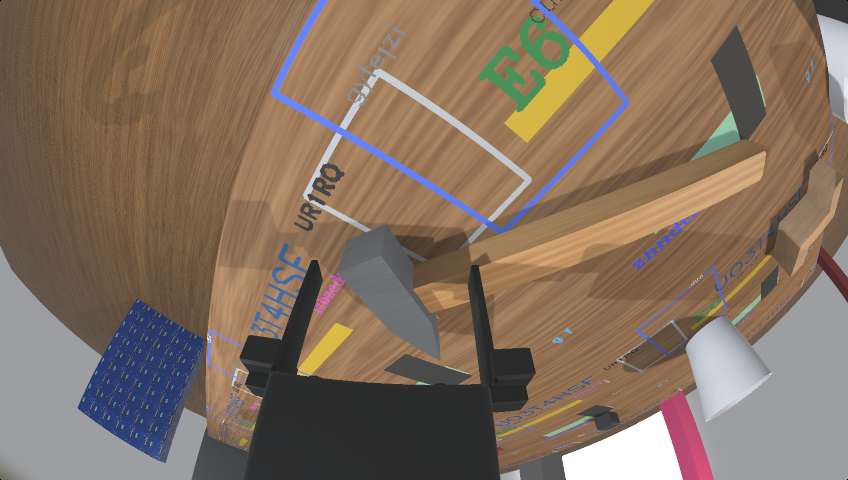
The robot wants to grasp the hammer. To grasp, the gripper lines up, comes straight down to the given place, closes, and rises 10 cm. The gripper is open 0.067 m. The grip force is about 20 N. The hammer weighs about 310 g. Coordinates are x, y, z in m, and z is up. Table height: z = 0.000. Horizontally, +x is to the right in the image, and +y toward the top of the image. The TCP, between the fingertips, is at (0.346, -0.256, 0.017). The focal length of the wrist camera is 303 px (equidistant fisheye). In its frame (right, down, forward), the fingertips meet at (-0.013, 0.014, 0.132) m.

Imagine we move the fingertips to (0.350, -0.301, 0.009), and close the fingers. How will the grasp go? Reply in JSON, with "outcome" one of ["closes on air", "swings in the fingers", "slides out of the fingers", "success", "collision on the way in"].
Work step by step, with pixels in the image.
Open fingertips: (349, 317) and (467, 321)
Their height above the table: 0.009 m
Way in: clear.
The fingers overlap it by 0.013 m from their tips.
Width at the pads: 0.023 m
Once gripped, the pads press on it about 15° from head-on.
Weight: about 310 g
Center of mass: (430, 286), 0.030 m horizontally from the middle of where it's gripped
The pads can hold that.
Answer: {"outcome": "success"}
